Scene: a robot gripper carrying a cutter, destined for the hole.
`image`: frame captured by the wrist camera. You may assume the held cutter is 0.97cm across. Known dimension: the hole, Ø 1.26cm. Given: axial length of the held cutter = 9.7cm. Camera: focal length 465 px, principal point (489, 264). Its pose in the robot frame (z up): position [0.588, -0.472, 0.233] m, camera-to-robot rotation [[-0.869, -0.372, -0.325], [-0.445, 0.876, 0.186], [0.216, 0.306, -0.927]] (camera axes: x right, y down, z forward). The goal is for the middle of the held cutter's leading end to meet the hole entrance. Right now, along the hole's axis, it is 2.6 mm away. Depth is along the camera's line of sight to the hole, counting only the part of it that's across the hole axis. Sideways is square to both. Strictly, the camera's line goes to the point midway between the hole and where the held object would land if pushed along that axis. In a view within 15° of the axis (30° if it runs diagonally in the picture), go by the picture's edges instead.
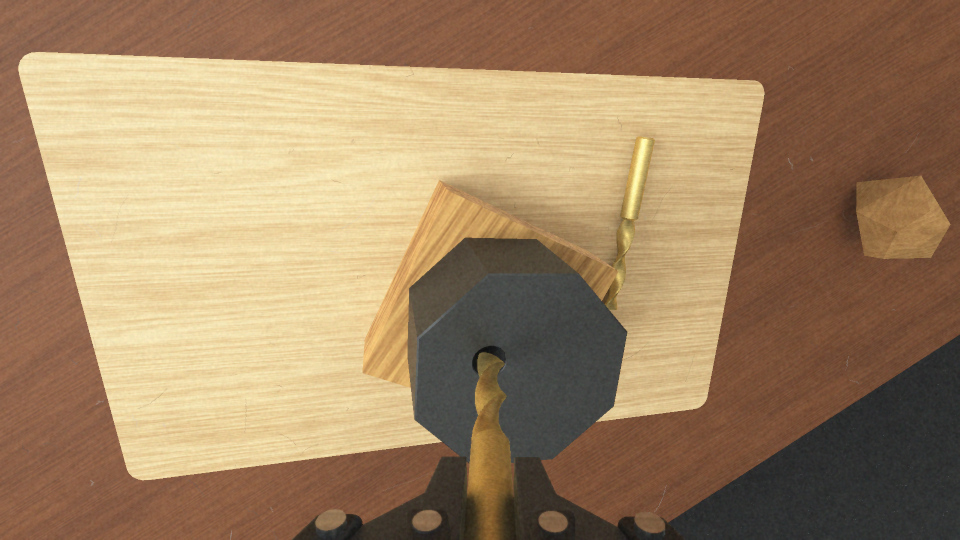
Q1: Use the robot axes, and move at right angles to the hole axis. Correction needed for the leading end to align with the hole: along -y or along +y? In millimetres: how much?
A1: +y, 1.9 mm
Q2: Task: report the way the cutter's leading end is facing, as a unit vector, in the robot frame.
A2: [-0.25, 0.01, -0.97]
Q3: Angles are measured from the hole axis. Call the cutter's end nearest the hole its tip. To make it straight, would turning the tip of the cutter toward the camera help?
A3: Yes
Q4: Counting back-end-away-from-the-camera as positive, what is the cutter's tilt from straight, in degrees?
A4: -11 degrees
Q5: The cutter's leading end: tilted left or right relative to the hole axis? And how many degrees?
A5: Right, 9 degrees
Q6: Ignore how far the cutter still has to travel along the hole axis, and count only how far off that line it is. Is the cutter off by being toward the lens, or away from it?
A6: Toward the lens, 2.1 mm.
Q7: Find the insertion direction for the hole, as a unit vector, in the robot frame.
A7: [0.00, 0.00, -1.00]
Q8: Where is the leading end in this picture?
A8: (490, 359)
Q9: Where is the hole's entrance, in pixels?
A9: (489, 361)
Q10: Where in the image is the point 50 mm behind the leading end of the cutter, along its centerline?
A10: (490, 437)
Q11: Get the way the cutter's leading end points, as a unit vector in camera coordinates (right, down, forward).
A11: [0.01, -0.20, 0.98]
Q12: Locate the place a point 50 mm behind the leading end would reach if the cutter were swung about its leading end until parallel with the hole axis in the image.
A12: (532, 454)
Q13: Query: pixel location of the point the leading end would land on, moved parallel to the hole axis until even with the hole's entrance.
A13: (489, 356)
